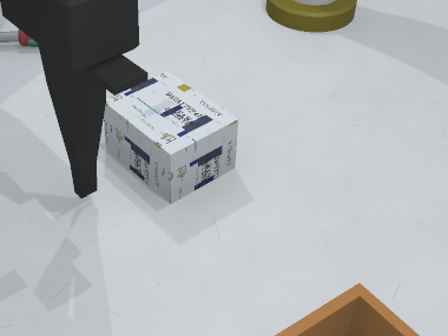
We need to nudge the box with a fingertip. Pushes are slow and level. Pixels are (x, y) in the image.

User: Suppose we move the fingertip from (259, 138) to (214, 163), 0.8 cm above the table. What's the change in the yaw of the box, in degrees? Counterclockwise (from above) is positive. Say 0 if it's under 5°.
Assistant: -18
